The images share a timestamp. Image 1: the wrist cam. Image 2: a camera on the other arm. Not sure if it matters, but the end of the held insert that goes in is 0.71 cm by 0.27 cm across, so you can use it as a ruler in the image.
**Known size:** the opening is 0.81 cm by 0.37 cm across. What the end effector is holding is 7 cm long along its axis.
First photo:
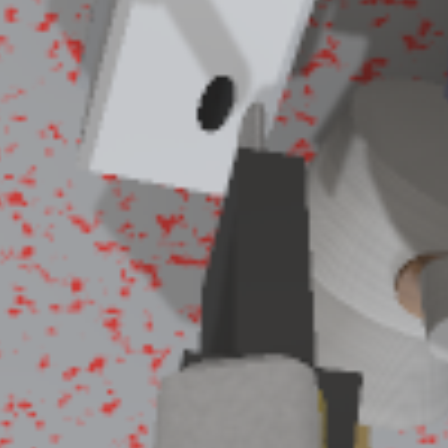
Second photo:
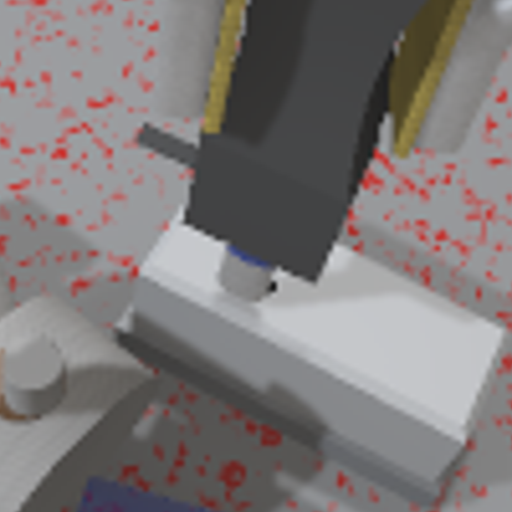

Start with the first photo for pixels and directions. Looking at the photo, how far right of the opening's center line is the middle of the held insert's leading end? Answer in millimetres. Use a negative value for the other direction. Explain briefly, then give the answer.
Tip at (251, 126), opening at (216, 103)
Gap along the axis ≈ 2.4 mm
Pushed straight in, it lands at (252, 111)
Its miss has a component of 35.8 px right
Scale that way ≈ 9.24 px/mm
Offset = 35.8 / 9.24 = 3.9 mm
Final answer: 3.9
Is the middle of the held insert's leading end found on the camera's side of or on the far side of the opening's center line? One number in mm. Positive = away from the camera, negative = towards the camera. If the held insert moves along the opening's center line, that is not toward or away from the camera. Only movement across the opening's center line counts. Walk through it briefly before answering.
The first photo: tip at (251, 126), opening at (216, 103)
The second photo: tip at (240, 289), opening at (250, 276)
Let g be the gap along the axis, d the offset away from the first photo's camera, and s the offset to the right in the first photo
s ≈ 3.9 mm
In the first photo it looks 2.2 mm out along the axis: 0.65 g + 0.76 d - 0.02 s = 2.2
In the second photo it looks -0.9 mm across the axis (right is positive): -1.0 d + 0.02 s = -0.9
Solving: g = 2.4 mm, d = 1.0 mm
Final answer: 1.0
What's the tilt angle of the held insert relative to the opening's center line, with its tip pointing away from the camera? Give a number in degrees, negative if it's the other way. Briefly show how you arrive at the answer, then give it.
If it were straight, the held insert would be seen about 42° from end-on
It's seen about 41° from end-on
Its rear end leans 42 - 41 = 1° towards the camera, so its tip points away from the camera
Final answer: 1
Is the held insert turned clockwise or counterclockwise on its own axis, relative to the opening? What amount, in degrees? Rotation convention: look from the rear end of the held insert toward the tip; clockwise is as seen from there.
Counterclockwise, 3°
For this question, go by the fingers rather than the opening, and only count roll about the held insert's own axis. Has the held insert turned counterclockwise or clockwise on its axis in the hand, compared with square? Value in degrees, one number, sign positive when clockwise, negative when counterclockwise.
21
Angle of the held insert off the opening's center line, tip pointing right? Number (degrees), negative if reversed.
0
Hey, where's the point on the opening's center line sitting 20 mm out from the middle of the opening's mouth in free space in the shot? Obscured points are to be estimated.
(210, 245)
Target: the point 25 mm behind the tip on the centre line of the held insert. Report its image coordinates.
(252, 311)
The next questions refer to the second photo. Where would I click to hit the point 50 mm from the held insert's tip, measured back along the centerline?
(318, 48)
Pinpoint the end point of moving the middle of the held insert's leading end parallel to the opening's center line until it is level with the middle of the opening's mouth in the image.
(237, 297)
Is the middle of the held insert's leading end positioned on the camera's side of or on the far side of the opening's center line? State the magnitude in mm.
Camera's side, 3.9 mm
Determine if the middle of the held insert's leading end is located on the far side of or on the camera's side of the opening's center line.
Camera's side
